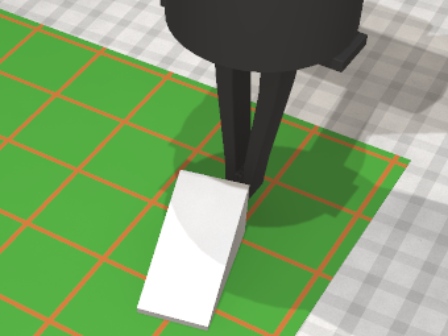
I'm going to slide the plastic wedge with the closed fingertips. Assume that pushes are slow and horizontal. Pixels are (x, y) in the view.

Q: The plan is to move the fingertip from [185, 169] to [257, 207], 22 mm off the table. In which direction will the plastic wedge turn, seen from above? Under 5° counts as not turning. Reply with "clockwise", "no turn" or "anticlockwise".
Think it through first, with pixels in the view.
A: In the view, it goes mostly right.
The center of mass is at [198, 241]. Projected to the push's height, it's at [199, 226].
The push's line passes above the center of mass.
Pushing right, above the center of mass, turns it clockwise.
Answer: clockwise
